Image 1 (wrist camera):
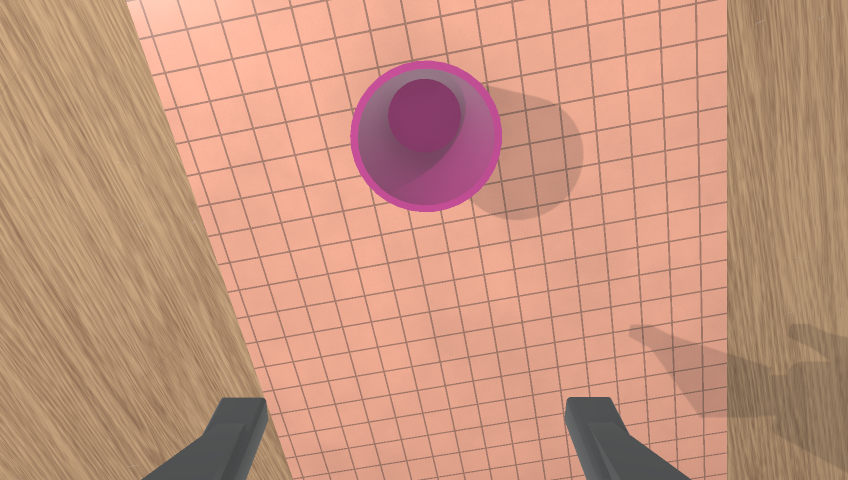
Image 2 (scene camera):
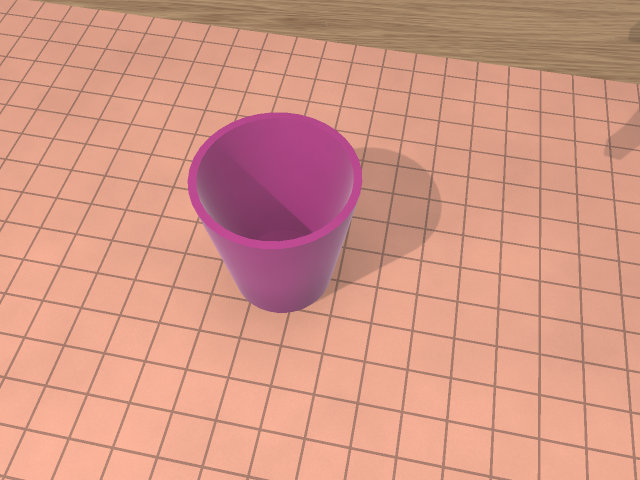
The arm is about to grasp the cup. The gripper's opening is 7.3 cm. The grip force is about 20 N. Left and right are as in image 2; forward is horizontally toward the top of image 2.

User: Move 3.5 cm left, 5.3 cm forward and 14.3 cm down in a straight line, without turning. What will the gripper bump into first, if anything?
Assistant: Nothing
